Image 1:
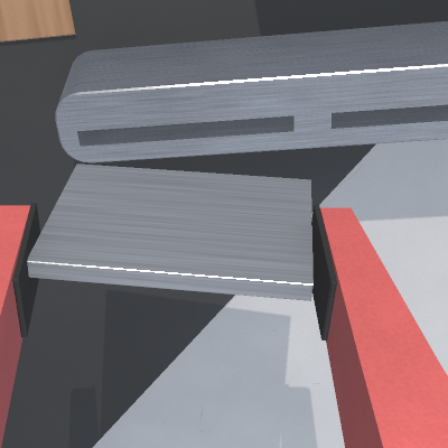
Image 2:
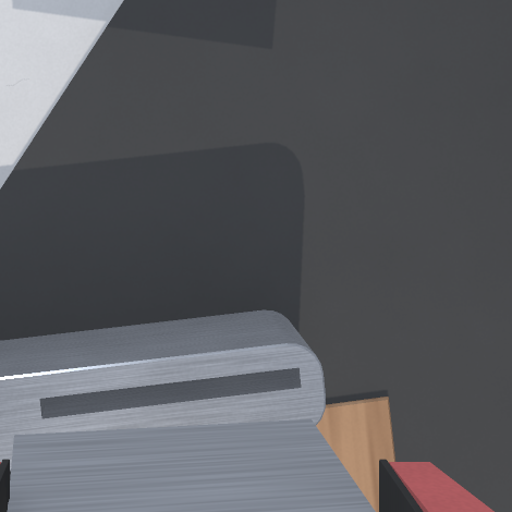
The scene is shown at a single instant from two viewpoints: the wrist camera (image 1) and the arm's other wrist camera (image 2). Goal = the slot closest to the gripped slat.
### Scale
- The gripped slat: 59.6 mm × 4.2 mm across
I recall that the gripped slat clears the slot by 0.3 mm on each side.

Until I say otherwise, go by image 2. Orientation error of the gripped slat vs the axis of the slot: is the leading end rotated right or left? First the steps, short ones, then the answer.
Leading end at [165, 436]
20 mm back along its center line: [182, 492]
If it were straight, that would be at [172, 484]
The difference has a component of 8.3 px right
At about 5.74 px/mm, that's 8.3 / 5.74 = 1.4 mm
Its tail end leans asin(1.4 / 20) = 4° that way, so its leading end points left
So: Left

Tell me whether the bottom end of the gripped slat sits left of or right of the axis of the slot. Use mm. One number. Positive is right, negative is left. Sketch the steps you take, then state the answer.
Leading end at [165, 436], slot at [171, 393]
Gap along the axis ≈ 24.7 mm
Pushed straight in, it lands at [159, 391]
Its miss has a component of 11.4 px left
Scale that way ≈ 4.35 px/mm
Offset = 11.4 / 4.35 = 2.6 mm
So: -2.6

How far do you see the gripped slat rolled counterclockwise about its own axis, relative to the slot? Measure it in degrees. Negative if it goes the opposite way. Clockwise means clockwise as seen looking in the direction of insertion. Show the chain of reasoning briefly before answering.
Across its leading end, its midline runs from [14, 444] to [310, 428]
Matched to the slot, that would run from [15, 460] to [310, 413]
So it's rolled about 6° clockwise
So: -6

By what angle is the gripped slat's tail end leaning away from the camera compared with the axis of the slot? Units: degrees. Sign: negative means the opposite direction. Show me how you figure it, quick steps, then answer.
Leading end at [165, 436]
20 mm back along its center line: [182, 492]
If it were straight, that would be at [172, 484]
The difference has a component of 9.2 px away from the camera
At about 5.63 px/mm, that's 9.2 / 5.63 = 1.6 mm
Its tail end leans asin(1.6 / 20) = 5° that way, so its leading end points toward the camera
So: +5

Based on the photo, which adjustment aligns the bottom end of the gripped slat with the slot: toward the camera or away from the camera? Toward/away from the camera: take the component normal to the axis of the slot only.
Away

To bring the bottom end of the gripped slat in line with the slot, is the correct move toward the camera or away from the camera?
Away
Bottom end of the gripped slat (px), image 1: [192, 178]
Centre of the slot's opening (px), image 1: [184, 131]
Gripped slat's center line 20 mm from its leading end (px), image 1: [182, 217]
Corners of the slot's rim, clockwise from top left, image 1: [77, 131], [293, 115], [294, 131], [80, 146]
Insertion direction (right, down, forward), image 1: [0.05, -0.61, 0.79]
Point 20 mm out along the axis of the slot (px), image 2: [177, 428]
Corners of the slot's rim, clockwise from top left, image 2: [39, 398], [299, 367], [301, 387], [41, 418]
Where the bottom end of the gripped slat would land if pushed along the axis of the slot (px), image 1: [194, 133]
